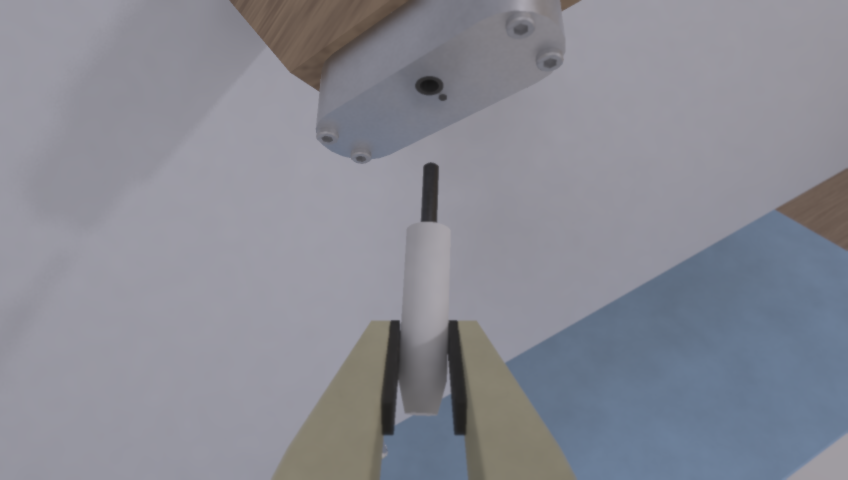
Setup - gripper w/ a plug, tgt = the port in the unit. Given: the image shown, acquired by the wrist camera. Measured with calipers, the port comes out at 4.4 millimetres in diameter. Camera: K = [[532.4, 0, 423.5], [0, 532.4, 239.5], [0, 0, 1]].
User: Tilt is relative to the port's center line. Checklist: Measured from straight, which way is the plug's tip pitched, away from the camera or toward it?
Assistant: The tip is pitched 2° toward the camera.
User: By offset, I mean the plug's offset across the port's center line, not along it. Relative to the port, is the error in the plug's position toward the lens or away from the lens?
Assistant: Away from the lens
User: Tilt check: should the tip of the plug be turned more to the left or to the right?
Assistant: left
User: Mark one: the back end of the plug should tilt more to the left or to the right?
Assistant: right
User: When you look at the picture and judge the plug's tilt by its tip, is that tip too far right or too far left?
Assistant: The tip is too far right.
